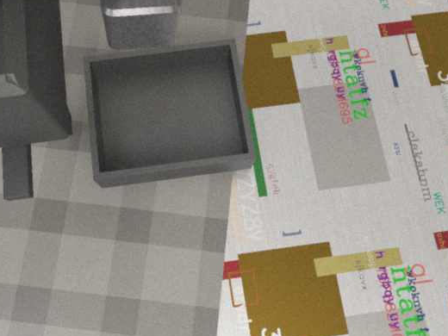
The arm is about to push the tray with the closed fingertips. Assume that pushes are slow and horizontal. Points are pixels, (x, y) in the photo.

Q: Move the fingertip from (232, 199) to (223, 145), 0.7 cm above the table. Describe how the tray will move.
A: It slides, and turns counterclockwise by about 15° (seen from above).
